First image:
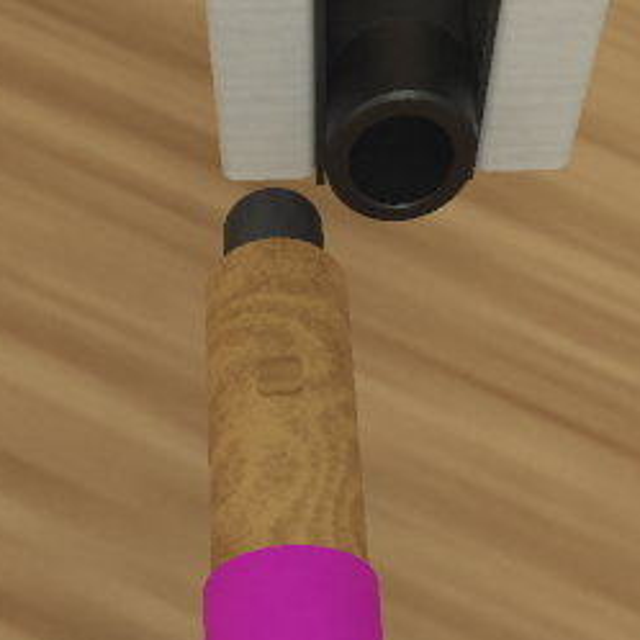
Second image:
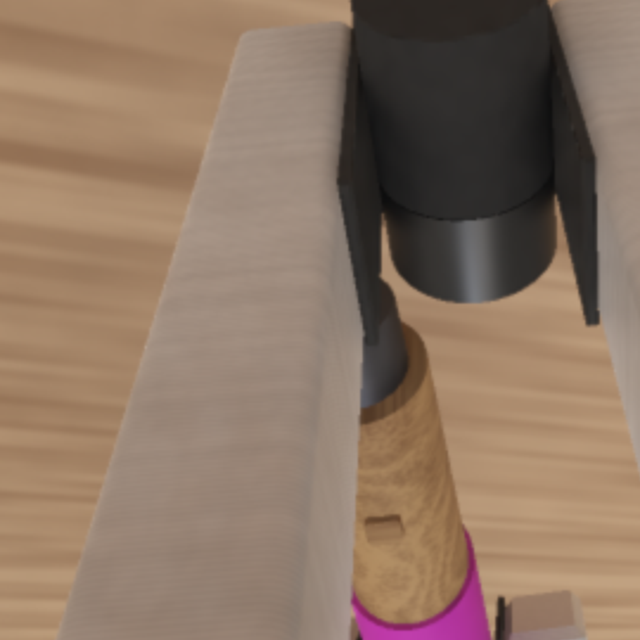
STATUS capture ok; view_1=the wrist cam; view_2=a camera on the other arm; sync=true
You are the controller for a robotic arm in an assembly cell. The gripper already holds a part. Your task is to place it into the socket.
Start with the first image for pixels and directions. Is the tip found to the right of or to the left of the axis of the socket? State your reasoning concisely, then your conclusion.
Tip at (272, 228), socket at (400, 163)
Gap along the axis ≈ 6.3 mm
Pushed straight in, it lands at (273, 173)
Its miss has a component of 127.9 px left
Scale that way ≈ 10.93 px/mm
Offset = 127.9 / 10.93 = 11.7 mm
=> Left
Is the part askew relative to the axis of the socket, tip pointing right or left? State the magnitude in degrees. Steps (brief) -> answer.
Tip at (272, 228)
30 mm back along its center line: (286, 513)
If it were straight, that would be at (270, 519)
The difference has a component of 16.9 px right
At about 12.26 px/mm, that's 16.9 / 12.26 = 1.4 mm
Its tail end leans asin(1.4 / 30) = 3° that way, so its tip points left
=> 3° left
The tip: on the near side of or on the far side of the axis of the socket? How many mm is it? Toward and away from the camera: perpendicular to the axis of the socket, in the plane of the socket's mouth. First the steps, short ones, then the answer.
The first image: tip at (272, 228), socket at (400, 163)
The second image: tip at (343, 305), socket at (473, 243)
Let g be the gap along the axis, d the offset away from the first image's camera, and s the offset to the right in the first image
s ≈ -11.7 mm
In the first image it looks 3.8 mm out along the axis: 0.67 g + 0.74 d + 0.06 s = 3.8
In the second image it looks 4.2 mm out along the axis: 0.73 g - 0.68 d + 0.02 s = 4.2
Solving: g = 6.4 mm, d = 0.3 mm
=> 0.3 mm to the far side
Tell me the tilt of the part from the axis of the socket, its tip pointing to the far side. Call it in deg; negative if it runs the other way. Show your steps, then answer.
Tip at (272, 228)
30 mm back along its center line: (286, 513)
If it were straight, that would be at (270, 519)
The difference has a component of 5.1 px to the near side
At about 6.62 px/mm, that's 5.1 / 6.62 = 0.8 mm
Its tail end leans asin(0.8 / 30) = 2° that way, so its tip points to the far side
=> 2
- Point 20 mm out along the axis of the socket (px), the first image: (408, 345)
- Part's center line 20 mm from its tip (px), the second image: (382, 455)
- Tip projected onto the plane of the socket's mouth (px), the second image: (333, 251)
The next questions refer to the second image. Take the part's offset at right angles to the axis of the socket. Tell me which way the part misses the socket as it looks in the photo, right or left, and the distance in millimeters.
Left, 11.6 millimeters
